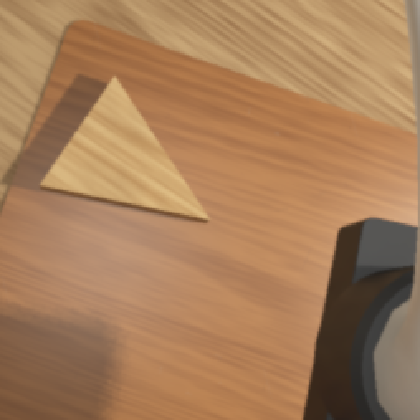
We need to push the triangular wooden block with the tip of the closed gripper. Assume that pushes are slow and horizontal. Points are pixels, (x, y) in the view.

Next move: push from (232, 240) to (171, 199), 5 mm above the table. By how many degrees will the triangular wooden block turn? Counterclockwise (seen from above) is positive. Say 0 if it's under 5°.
0

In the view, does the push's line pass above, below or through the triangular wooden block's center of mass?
Through it

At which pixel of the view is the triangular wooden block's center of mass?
(120, 162)

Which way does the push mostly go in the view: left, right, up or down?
left
